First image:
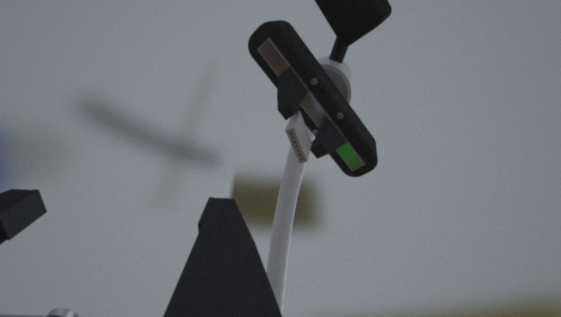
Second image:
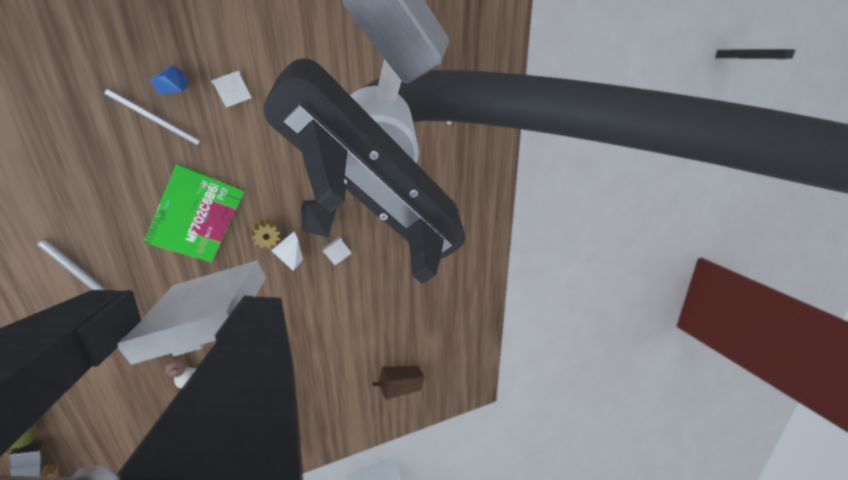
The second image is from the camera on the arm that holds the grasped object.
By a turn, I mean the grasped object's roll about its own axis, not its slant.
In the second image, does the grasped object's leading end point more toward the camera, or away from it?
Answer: away
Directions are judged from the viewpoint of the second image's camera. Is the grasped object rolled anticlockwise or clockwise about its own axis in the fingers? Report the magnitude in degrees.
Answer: 19° anticlockwise
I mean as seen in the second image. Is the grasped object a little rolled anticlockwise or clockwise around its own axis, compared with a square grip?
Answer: anticlockwise
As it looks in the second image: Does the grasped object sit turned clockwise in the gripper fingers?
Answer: no
